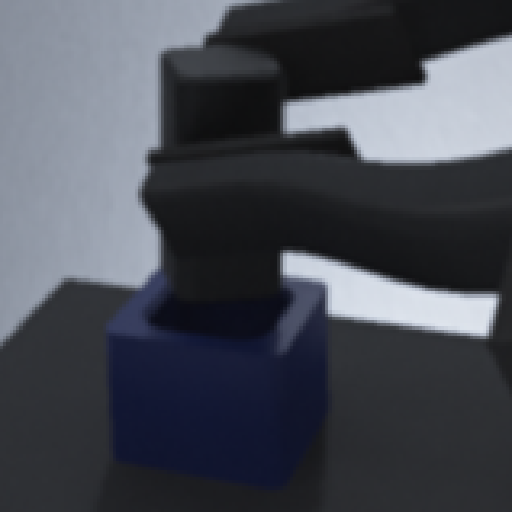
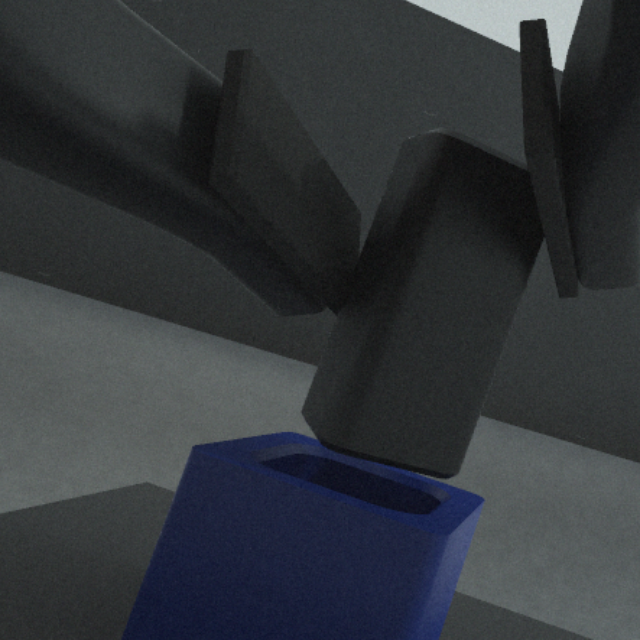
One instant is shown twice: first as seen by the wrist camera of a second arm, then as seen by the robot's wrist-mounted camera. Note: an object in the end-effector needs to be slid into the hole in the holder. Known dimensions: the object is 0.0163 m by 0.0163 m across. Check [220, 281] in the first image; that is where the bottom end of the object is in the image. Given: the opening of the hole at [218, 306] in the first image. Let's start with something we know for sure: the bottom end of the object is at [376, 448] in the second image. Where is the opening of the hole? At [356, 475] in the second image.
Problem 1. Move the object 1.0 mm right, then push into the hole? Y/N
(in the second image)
No. That move goes the wrong way. Twist the object 31° clockwise, as seen from its tail end. Move the object 1.0 mm left. Then guide it straight in.
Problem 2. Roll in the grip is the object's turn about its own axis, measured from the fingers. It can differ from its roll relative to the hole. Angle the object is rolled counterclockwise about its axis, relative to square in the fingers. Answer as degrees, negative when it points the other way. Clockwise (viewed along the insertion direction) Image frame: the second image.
32
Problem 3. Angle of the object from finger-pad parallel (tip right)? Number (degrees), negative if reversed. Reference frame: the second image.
-24
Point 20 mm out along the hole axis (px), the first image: [214, 183]
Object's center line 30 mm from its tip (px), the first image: [220, 93]
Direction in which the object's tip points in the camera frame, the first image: [0.03, 0.96, 0.26]
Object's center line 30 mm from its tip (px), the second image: [467, 200]
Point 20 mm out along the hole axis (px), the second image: [415, 307]
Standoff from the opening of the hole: 3.6 mm
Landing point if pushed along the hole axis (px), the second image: [365, 478]
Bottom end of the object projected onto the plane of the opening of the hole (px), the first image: [220, 303]
